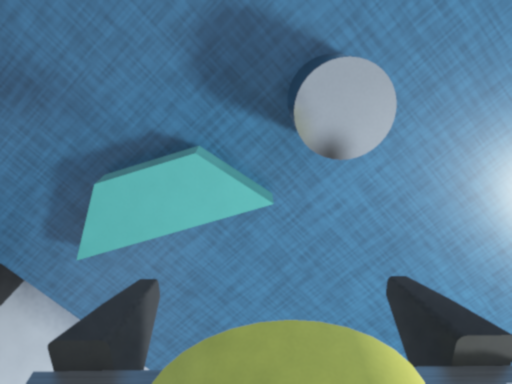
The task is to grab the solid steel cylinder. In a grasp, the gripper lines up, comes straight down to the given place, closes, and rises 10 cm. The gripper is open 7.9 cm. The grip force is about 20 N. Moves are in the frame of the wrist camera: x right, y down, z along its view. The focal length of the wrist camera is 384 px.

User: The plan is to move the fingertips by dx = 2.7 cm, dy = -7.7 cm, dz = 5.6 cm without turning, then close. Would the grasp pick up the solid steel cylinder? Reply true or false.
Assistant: true

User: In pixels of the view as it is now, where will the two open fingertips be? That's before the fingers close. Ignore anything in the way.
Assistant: (242, 103) and (402, 102)

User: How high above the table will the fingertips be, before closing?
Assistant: 0.2 cm

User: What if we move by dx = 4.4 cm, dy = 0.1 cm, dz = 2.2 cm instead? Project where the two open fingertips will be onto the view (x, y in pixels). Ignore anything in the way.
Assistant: (282, 277) and (478, 275)

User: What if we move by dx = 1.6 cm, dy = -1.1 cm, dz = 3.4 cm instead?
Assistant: (216, 244) and (397, 242)

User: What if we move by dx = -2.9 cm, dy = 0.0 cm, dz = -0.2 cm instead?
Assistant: (71, 290) and (303, 287)

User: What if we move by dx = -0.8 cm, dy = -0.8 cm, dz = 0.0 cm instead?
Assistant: (135, 264) and (363, 261)
